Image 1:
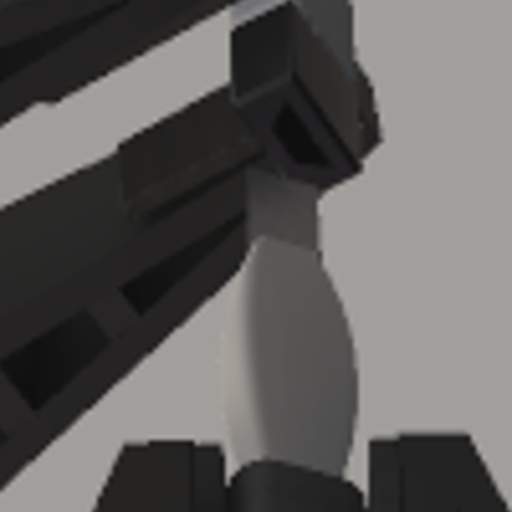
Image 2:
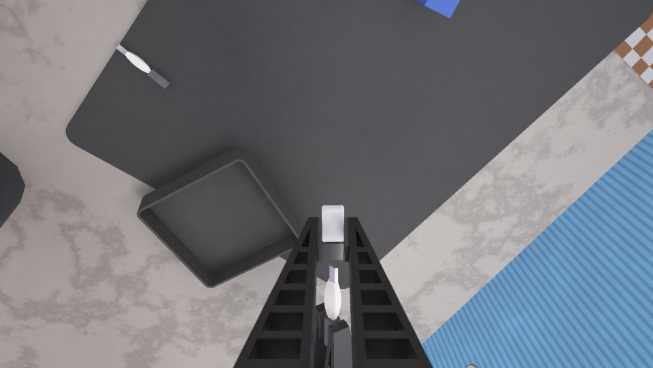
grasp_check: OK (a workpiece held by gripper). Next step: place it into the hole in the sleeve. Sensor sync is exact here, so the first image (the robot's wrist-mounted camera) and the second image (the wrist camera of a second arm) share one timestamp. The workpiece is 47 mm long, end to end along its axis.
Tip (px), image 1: (278, 183)
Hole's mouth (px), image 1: (297, 140)
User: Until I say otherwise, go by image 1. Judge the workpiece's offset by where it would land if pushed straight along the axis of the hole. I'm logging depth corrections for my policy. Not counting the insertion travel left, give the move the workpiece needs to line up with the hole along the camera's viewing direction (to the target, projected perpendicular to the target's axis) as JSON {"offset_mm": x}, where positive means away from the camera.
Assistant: {"offset_mm": -0.6}
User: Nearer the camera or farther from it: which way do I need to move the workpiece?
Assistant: Nearer the camera.
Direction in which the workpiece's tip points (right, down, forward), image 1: [-0.05, -0.58, 0.81]
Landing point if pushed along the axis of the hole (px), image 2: (333, 259)
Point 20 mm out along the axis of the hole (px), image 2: (332, 293)
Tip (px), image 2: (333, 266)
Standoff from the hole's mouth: 3.6 mm
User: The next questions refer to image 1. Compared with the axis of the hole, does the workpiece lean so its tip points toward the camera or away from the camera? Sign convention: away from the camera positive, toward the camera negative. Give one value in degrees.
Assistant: 0
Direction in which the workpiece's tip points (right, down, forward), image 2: [0.01, -0.86, -0.51]
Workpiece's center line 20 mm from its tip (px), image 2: (332, 301)
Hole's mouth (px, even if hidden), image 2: (332, 257)
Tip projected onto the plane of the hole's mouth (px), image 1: (277, 150)
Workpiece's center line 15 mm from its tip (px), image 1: (286, 335)
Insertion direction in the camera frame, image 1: [-0.03, -0.58, 0.81]
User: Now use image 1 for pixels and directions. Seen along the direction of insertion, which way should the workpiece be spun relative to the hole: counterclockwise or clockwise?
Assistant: It should be spun clockwise.
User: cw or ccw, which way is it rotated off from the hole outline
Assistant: ccw
